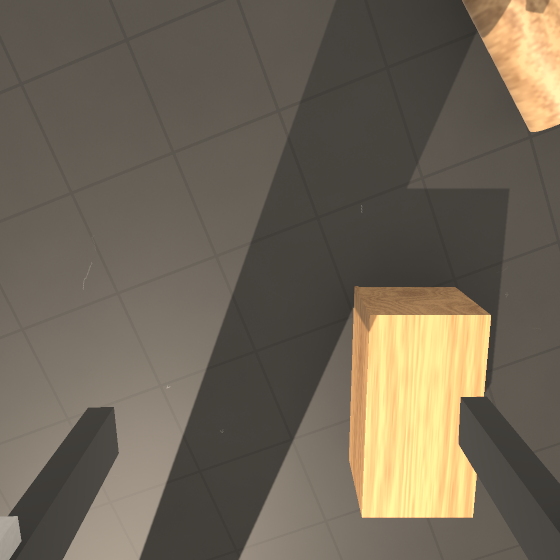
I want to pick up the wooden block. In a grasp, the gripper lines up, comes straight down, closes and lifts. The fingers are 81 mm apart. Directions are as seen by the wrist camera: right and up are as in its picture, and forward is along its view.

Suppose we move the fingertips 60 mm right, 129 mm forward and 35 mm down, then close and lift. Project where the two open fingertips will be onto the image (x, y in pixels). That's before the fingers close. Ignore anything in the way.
[325, 430] and [499, 425]

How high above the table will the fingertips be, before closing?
28 mm

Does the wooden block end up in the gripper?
Yes

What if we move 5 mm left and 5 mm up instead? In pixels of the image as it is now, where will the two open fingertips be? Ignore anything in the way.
[95, 409] and [436, 399]

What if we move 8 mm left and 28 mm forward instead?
[117, 403] and [399, 395]

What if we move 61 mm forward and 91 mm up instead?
[168, 118] and [402, 111]

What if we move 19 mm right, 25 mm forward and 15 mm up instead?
[211, 351] and [498, 343]
